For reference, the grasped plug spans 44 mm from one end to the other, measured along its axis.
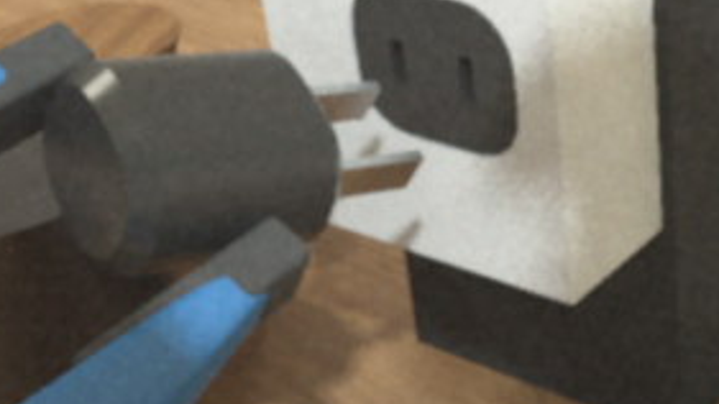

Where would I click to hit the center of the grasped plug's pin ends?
[393, 134]
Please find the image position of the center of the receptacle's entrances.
[431, 71]
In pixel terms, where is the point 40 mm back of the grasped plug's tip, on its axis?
[118, 167]
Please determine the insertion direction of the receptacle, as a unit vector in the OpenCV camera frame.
[0.54, -0.43, 0.73]
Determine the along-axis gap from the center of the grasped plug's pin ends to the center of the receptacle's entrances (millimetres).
12.5 mm
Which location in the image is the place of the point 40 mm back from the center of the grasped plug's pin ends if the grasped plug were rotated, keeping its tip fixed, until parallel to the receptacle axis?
[166, 272]
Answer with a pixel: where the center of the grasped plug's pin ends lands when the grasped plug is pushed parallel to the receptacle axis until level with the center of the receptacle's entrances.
[450, 98]
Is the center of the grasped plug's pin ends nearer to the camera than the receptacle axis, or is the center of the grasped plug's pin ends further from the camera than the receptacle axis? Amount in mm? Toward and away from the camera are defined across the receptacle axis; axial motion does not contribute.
nearer, 0.5 mm
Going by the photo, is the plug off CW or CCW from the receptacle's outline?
It's off 33° CW.
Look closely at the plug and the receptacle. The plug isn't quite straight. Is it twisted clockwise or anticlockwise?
clockwise
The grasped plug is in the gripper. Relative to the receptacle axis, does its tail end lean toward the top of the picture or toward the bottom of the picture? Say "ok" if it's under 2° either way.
up
